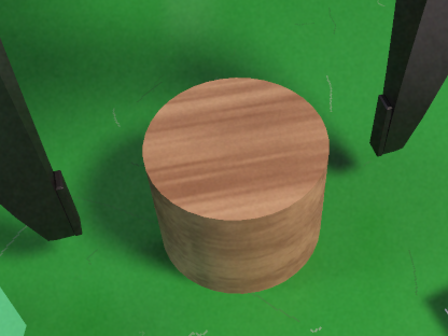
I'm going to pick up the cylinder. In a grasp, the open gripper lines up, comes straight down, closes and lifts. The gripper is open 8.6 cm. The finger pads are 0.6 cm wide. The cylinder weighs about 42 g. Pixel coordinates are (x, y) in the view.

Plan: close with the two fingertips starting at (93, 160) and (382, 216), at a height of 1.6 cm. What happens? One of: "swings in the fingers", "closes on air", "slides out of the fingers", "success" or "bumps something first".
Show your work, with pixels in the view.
Way in: clear.
The fingers overlap it by 2.2 cm from their tips.
Width at the pads: 4.7 cm
Once gripped, the pads press on it head-on.
Weight: about 42 g
Center of mass: (239, 185), 0.1 cm horizontally from the middle of where it's gripped
The pads can hold that.
Answer: success
